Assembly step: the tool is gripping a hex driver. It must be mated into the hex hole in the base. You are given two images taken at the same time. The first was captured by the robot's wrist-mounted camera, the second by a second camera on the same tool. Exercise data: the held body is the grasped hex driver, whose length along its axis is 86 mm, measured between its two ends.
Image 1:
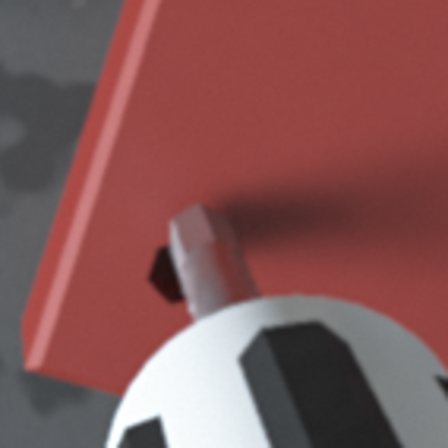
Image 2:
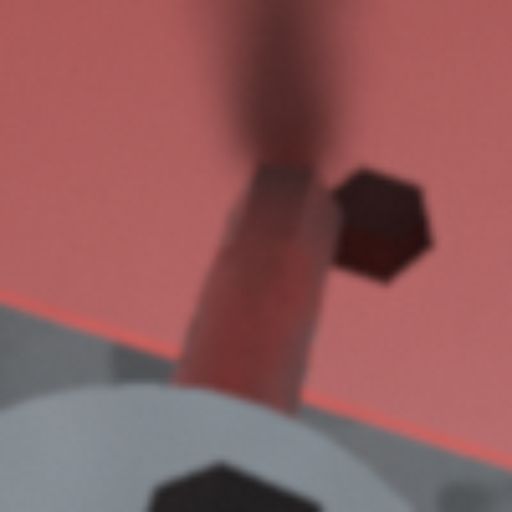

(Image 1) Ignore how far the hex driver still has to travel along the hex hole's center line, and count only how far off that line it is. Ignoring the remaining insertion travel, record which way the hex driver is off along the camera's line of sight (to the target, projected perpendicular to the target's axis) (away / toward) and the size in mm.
Toward, 3.0 mm
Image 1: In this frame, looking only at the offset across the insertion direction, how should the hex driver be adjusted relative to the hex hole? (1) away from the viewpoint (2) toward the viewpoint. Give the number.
1
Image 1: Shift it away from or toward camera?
Away
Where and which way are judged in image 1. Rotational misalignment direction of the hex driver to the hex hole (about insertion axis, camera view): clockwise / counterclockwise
counterclockwise
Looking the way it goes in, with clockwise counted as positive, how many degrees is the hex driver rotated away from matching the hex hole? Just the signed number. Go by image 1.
-17.1
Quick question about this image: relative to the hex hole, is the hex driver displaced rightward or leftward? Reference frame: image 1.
It's displaced rightward.
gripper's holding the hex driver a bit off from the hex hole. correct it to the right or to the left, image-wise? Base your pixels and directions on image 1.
to the left
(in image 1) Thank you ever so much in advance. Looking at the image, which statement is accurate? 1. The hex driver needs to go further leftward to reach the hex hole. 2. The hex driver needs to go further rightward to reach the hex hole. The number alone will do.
1
